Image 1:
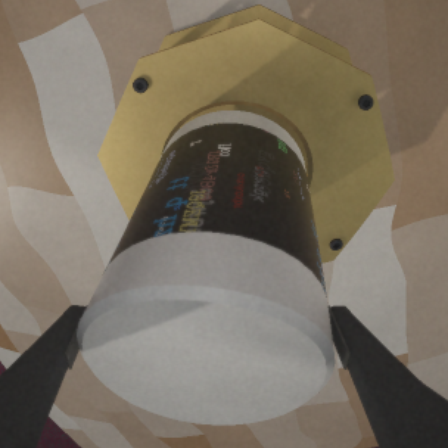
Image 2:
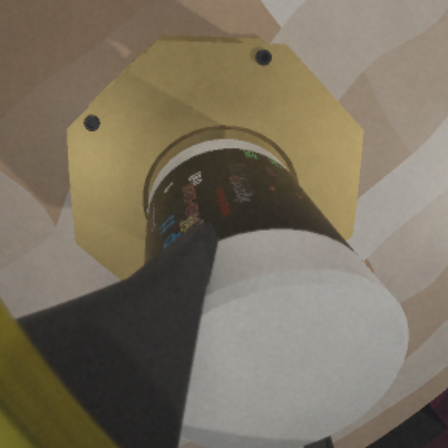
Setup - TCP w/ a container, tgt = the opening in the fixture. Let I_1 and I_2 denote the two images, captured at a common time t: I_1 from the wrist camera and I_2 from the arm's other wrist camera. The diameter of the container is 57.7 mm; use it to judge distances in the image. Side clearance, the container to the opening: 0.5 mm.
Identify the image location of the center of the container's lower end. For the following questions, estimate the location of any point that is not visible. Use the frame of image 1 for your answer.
[232, 174]

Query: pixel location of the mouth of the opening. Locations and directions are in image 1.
[236, 172]

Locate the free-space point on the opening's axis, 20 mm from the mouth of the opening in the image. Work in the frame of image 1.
[232, 198]

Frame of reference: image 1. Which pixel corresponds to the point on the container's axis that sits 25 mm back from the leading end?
[227, 209]

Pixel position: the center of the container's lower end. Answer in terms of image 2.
[223, 207]

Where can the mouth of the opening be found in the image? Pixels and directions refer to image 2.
[222, 201]

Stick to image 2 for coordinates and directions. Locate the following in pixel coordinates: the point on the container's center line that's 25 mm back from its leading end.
[232, 237]

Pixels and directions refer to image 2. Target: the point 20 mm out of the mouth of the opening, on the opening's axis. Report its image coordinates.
[229, 223]

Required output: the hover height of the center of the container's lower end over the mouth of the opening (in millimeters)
3.4

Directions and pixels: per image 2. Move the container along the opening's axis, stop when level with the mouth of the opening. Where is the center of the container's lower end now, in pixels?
[222, 204]

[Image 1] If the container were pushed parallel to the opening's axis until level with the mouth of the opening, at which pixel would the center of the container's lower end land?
[233, 170]

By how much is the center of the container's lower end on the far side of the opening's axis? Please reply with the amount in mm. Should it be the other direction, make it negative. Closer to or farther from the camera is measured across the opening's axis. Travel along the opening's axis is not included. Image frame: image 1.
-0.7

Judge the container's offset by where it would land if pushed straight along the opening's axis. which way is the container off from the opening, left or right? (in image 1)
left

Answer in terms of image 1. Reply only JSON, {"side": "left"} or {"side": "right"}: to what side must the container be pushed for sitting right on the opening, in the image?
{"side": "right"}

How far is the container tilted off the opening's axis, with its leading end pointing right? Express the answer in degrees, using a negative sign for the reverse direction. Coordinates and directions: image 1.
0

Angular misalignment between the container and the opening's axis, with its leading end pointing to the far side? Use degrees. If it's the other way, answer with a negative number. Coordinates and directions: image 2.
0
